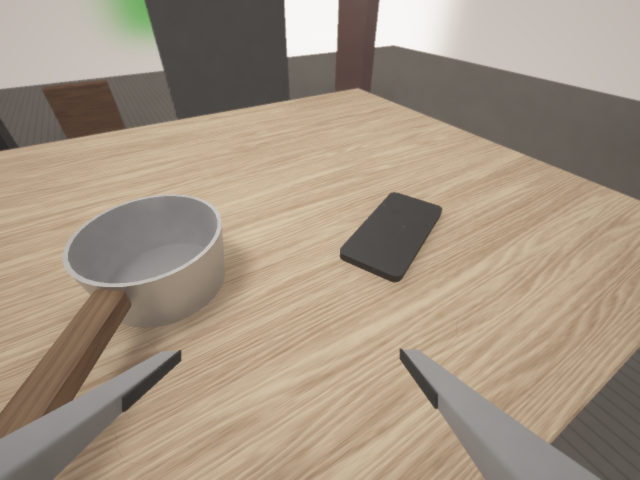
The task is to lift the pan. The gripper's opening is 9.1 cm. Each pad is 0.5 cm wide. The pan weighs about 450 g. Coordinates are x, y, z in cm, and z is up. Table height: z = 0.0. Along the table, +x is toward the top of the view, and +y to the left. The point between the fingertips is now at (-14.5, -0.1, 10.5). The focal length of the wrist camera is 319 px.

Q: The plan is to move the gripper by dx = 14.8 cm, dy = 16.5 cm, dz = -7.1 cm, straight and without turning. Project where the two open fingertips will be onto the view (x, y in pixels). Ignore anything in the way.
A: (75, 246) and (175, 246)

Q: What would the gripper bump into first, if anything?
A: The pan

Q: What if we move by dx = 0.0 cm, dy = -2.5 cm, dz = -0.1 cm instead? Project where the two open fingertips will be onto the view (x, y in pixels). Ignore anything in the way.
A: (242, 357) and (457, 355)

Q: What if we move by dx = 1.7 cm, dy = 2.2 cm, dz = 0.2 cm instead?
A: (144, 317) and (344, 316)

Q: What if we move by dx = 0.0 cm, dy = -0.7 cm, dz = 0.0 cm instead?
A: (198, 355) and (415, 353)

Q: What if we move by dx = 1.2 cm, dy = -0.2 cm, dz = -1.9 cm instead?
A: (203, 353) and (391, 351)
